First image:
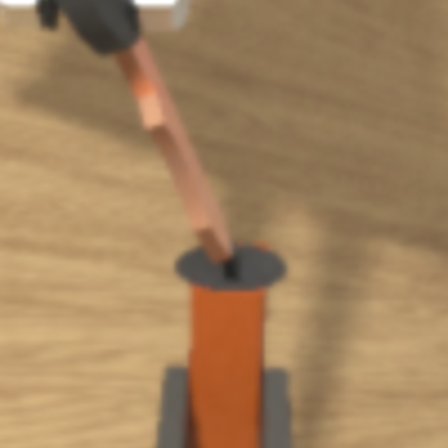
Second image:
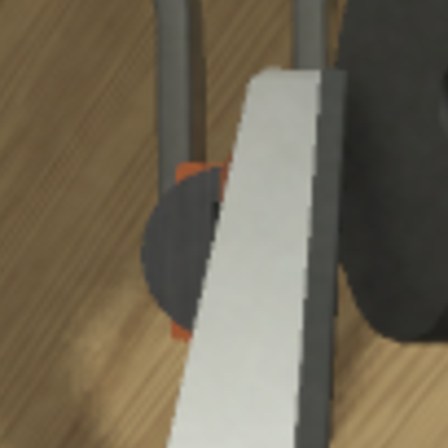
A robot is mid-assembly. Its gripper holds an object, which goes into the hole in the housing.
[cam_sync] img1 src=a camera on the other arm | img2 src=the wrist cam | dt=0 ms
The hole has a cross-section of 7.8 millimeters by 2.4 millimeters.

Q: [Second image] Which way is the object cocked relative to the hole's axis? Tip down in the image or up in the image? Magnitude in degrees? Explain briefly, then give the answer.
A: Tip at (232, 187)
30 mm back along its center line: (369, 139)
If it were straight, that would be at (174, 162)
The difference has a component of 25.2 px up in the image
At about 16.24 px/mm, that's 25.2 / 16.24 = 1.6 mm
Its rear end leans asin(1.6 / 30) = 3° that way, so its tip points down in the image
Answer: 3 deg down
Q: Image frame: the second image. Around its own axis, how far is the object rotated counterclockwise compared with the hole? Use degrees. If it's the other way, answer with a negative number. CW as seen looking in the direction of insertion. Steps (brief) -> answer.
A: Across its tip, its midline runs from (232, 202) to (232, 172)
Matched to the hole, that would run from (232, 201) to (233, 172)
So it's rolled about 1° counterclockwise
Answer: 1
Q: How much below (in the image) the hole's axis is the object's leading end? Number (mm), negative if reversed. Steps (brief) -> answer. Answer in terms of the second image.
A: Tip at (232, 187), hole at (227, 252)
Gap along the axis ≈ 3.6 mm
Pushed straight in, it lands at (238, 189)
Its miss has a component of 63.2 px up in the image
Scale that way ≈ 12.93 px/mm
Offset = 63.2 / 12.93 = 4.9 mm
Answer: -4.9
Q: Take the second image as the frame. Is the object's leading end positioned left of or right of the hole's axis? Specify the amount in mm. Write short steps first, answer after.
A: Tip at (232, 187), hole at (227, 252)
Gap along the axis ≈ 3.6 mm
Pushed straight in, it lands at (238, 189)
Its miss has a component of 10.5 px right
Scale that way ≈ 12.81 px/mm
Offset = 10.5 / 12.81 = 0.8 mm
Answer: 0.8 mm right
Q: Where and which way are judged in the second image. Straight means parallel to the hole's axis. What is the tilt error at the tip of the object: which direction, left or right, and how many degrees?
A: Left, 23°
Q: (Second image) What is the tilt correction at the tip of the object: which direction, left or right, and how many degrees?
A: Right, 23°
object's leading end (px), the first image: (222, 256)
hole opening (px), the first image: (231, 266)
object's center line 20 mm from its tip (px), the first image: (152, 100)
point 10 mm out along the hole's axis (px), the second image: (210, 250)
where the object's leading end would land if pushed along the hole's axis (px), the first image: (221, 284)
